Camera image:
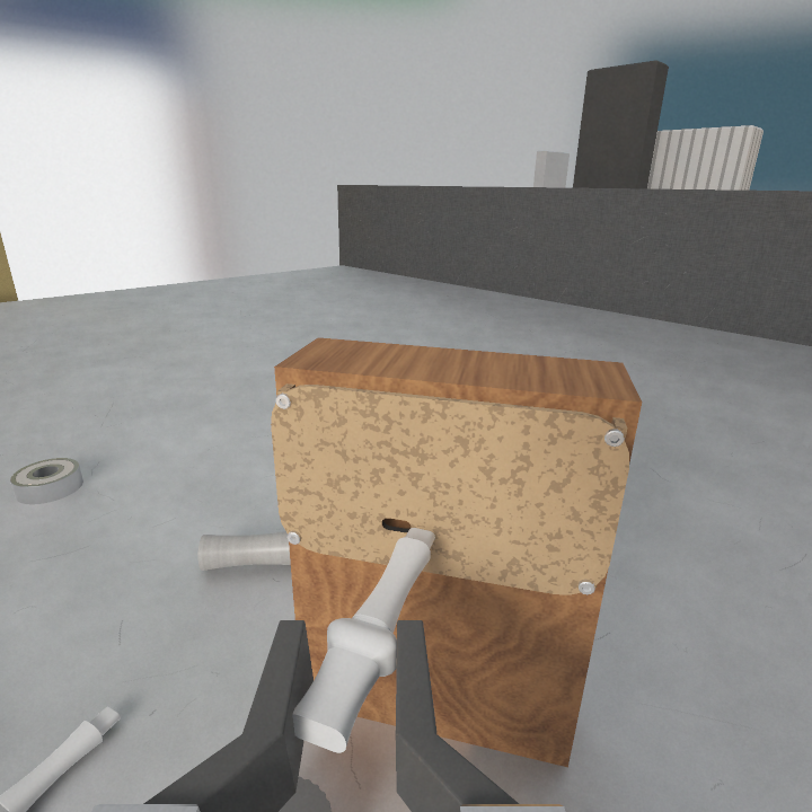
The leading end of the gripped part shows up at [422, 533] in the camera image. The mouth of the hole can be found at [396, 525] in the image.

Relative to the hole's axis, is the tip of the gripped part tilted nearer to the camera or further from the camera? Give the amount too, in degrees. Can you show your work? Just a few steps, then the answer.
Tip at [422, 533]
50 mm back along its center line: [357, 656]
If it were straight, that would be at [379, 661]
The difference has a component of 5.4 px further from the camera
At about 2.98 px/mm, that's 5.4 / 2.98 = 1.8 mm
Its rear end leans asin(1.8 / 50) = 2° that way, so its tip points nearer to the camera
=> Nearer, 2°
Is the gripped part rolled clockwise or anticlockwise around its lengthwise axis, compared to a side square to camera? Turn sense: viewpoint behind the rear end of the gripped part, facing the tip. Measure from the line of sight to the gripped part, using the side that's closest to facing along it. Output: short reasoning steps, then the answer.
Across its tip, its midline runs from [410, 530] to [434, 536]
Square to the camera, that would run from [411, 527] to [433, 540]
So it's rolled about 21° anticlockwise
=> Anticlockwise
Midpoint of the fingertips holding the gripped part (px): [353, 652]
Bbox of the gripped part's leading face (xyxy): [410, 527, 434, 540]
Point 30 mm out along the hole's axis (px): [369, 588]
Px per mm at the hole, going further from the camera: 2.5
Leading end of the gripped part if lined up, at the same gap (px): [394, 528]
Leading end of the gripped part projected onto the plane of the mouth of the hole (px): [423, 530]
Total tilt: 6°
